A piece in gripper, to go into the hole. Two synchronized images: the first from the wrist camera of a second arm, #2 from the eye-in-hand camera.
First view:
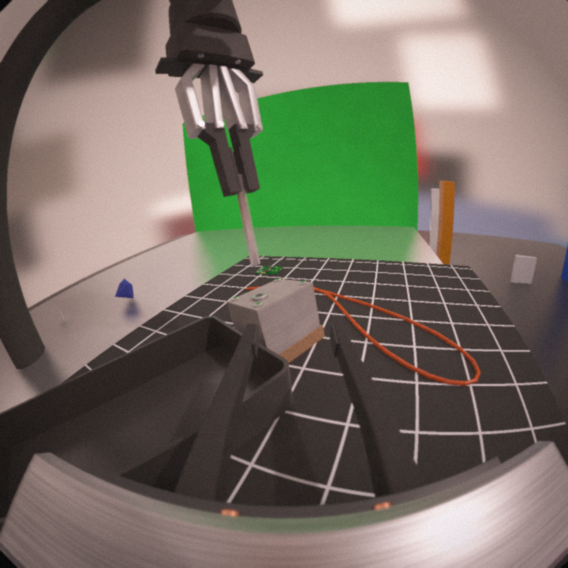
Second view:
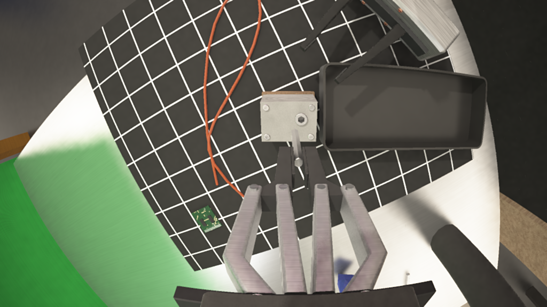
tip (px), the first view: (255, 264)
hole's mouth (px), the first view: (259, 295)
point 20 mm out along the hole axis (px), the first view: (252, 269)
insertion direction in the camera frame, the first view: [0.19, 0.94, 0.27]
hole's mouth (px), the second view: (301, 119)
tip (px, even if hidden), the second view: (294, 132)
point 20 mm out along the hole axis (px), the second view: (302, 126)
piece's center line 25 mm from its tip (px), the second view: (295, 141)
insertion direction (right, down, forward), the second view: [0.04, -0.41, 0.91]
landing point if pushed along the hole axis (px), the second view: (293, 124)
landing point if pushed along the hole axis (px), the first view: (262, 291)
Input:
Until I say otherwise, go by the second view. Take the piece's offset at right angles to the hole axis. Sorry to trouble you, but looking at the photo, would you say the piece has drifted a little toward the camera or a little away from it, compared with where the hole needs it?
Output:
away
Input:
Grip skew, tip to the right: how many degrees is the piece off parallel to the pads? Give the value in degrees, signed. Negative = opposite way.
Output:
0
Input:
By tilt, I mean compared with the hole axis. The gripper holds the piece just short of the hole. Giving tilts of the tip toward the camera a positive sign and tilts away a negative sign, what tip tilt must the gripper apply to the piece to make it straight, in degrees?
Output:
+2°
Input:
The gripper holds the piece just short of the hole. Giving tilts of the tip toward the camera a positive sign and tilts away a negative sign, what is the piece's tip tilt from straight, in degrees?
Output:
-2°
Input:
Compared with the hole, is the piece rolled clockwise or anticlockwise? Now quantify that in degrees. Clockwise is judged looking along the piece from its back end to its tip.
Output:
Unclear from this view: probably between 4 degrees clockwise and 31 degrees anticlockwise. I'd look again from closer, or from another side.
